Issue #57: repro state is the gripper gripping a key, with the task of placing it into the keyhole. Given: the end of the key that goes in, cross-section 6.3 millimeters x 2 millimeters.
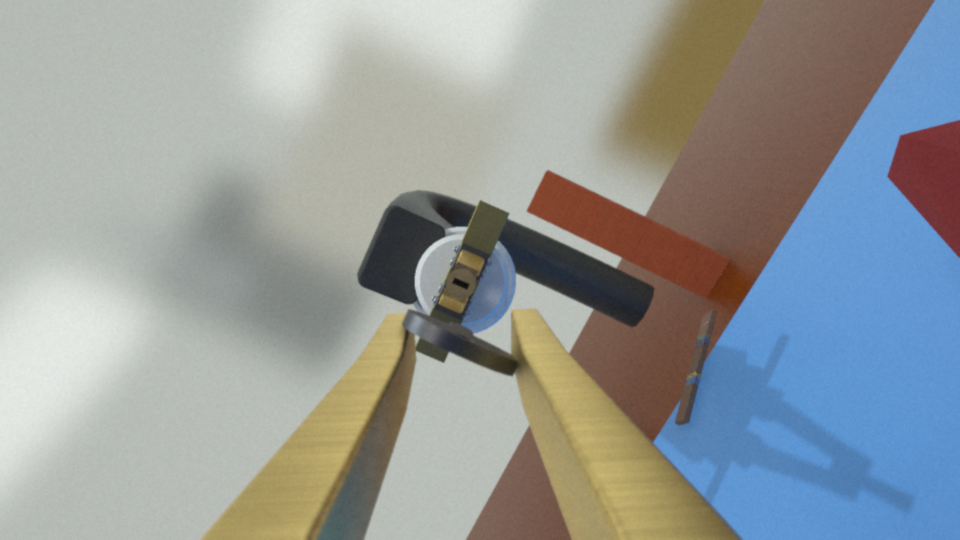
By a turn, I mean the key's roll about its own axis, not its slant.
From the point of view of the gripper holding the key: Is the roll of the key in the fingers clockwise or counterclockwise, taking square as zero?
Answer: Clockwise
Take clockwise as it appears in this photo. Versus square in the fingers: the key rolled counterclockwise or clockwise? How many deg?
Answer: 26.5 degrees clockwise
